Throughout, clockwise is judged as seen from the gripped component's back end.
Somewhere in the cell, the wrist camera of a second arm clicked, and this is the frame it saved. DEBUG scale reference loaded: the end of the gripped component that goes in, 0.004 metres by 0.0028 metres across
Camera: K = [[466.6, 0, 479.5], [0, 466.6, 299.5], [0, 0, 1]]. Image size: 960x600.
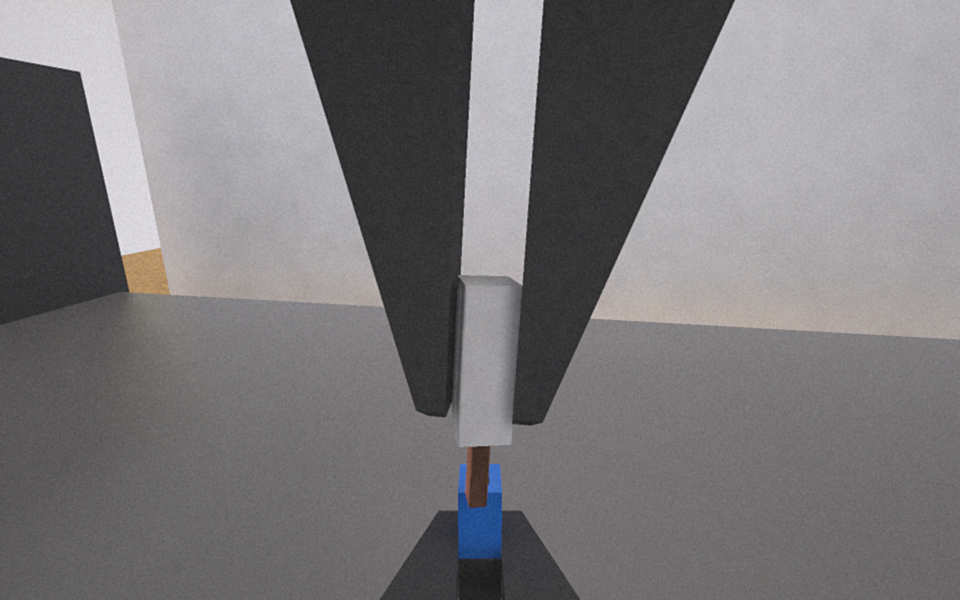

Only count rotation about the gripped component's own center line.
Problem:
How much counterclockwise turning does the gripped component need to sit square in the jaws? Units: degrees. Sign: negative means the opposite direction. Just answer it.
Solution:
-16
